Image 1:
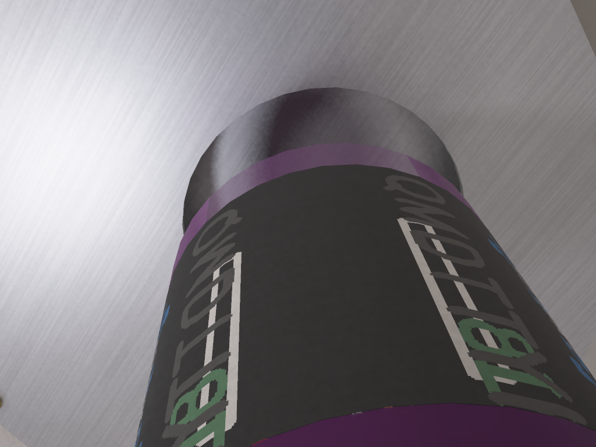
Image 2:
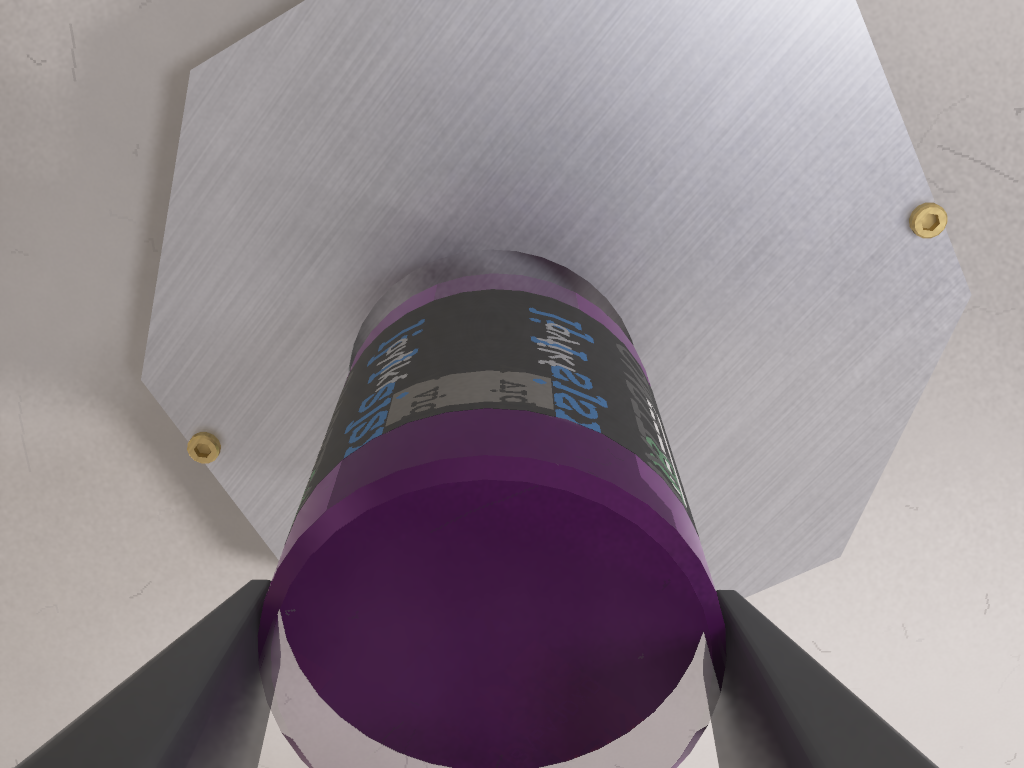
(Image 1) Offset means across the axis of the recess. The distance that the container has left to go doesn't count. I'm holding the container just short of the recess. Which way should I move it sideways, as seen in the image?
Right.

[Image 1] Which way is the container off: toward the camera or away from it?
Away from the camera, 2.6 mm.

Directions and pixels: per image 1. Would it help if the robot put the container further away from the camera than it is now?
No

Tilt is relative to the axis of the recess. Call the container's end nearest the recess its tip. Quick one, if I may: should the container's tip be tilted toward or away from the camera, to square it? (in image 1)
Away
